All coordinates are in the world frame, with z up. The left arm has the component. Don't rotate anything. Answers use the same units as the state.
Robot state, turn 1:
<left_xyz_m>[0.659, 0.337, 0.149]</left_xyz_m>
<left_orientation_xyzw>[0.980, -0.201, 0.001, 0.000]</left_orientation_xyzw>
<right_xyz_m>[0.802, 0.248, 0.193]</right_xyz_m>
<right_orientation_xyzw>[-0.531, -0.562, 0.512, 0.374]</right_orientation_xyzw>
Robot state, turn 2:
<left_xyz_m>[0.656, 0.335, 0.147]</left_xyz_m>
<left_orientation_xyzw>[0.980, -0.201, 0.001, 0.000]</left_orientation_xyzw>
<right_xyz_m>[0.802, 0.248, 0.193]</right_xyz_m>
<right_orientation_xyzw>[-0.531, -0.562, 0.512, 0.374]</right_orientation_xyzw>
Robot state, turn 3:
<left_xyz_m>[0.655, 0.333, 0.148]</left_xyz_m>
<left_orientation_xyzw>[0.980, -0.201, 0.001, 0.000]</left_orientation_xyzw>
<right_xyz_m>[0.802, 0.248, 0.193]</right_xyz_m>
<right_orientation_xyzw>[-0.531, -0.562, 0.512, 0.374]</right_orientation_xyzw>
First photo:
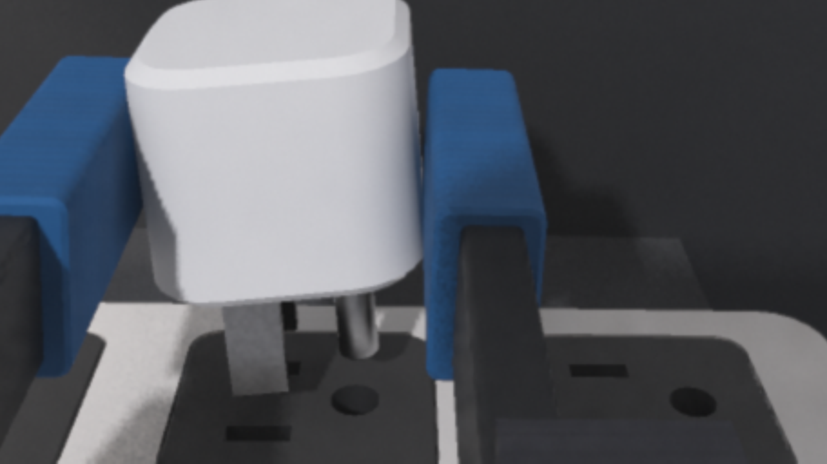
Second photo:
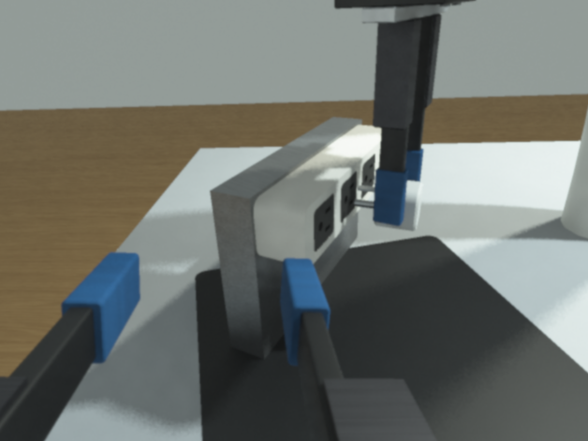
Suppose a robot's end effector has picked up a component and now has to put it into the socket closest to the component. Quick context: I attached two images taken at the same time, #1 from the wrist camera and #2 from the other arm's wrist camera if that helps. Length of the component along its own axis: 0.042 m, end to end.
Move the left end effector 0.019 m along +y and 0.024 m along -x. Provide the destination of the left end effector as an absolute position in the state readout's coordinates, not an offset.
[0.631, 0.352, 0.148]
